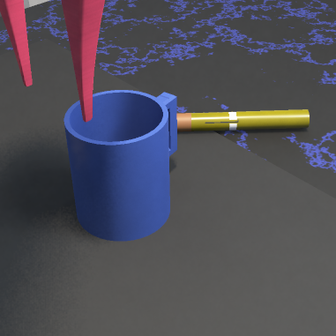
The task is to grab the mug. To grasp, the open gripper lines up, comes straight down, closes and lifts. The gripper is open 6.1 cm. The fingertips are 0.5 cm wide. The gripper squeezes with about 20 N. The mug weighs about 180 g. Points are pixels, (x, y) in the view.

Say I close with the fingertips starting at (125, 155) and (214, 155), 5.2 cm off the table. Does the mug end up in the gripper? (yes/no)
yes
